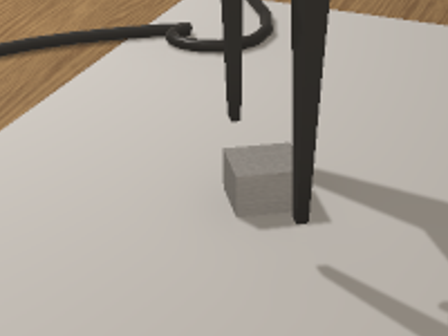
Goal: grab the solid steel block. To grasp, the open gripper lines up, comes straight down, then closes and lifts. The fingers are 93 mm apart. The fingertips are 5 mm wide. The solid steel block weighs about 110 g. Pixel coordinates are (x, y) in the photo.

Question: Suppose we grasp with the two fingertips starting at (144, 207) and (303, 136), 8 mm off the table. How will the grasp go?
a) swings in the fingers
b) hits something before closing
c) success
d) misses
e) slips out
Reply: e
